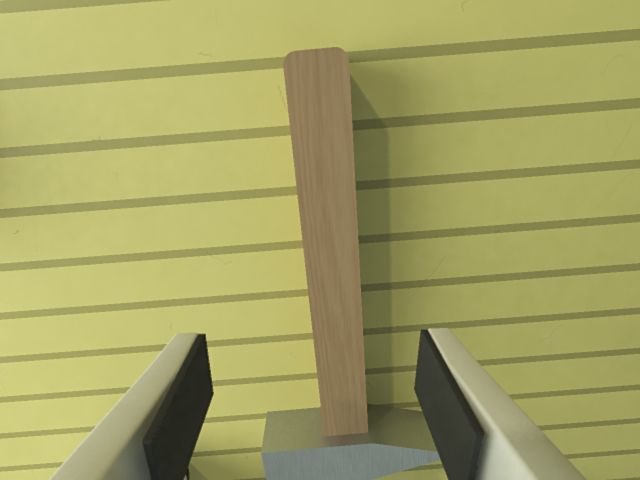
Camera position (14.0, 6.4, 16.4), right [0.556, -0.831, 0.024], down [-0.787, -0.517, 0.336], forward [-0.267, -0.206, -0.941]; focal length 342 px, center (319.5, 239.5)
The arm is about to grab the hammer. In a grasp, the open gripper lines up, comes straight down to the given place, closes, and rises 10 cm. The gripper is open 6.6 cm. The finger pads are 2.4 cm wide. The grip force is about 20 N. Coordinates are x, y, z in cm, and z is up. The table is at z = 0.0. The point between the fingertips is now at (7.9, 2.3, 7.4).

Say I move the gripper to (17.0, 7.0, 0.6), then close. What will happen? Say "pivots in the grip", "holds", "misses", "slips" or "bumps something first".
pivots in the grip

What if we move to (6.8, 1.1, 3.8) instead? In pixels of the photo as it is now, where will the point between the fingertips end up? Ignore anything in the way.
(322, 338)

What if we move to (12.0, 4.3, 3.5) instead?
(327, 197)

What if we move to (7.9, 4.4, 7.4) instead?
(257, 332)

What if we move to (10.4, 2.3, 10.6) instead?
(380, 380)
